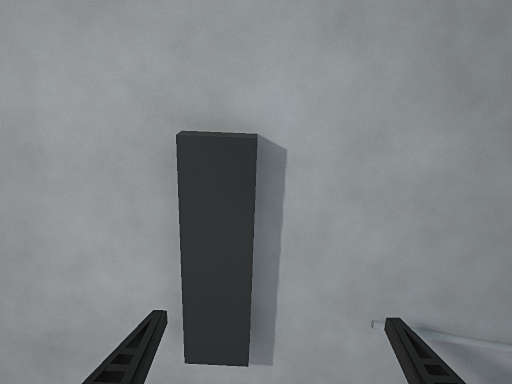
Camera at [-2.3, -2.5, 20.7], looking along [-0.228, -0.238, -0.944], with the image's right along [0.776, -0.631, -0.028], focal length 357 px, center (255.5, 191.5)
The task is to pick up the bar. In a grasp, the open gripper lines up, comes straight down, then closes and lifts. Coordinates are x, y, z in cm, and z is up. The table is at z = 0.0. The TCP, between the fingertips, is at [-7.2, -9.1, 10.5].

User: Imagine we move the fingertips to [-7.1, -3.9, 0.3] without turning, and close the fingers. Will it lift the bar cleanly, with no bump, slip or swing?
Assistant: Yes
